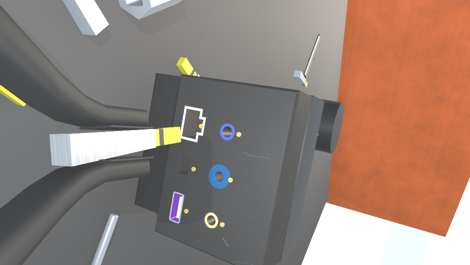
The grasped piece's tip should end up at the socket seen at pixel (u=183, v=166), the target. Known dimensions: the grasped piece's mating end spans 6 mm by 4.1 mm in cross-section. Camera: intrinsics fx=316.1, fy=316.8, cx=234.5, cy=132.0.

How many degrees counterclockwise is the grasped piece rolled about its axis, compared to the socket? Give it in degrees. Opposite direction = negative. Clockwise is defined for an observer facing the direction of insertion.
+11.6

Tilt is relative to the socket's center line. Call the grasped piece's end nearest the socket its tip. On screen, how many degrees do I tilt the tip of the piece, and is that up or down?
5.3°, down

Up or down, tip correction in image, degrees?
Down 5.3°

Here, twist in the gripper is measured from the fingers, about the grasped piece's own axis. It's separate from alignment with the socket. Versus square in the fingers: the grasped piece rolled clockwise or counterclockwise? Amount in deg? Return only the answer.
2.0 degrees clockwise

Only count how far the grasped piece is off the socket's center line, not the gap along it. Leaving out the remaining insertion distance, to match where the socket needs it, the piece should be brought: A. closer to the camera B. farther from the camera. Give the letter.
B

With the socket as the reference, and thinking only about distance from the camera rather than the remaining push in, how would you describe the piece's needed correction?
Further from the camera

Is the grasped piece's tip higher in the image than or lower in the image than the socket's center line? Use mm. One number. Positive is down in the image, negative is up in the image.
-13

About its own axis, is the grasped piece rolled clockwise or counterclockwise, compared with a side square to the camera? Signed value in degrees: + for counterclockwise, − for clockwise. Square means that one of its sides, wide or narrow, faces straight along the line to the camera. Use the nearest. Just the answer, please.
-5.9

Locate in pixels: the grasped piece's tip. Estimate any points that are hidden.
[176, 134]

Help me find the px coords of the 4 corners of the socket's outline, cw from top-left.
[180, 157], [189, 159], [186, 174], [177, 172]

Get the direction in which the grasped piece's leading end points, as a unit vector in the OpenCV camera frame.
[0.45, -0.08, 0.89]

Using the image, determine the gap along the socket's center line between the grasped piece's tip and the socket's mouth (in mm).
14

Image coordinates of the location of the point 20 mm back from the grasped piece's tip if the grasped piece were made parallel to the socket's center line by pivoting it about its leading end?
[140, 133]

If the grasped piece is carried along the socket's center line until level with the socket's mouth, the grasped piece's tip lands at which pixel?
[196, 134]
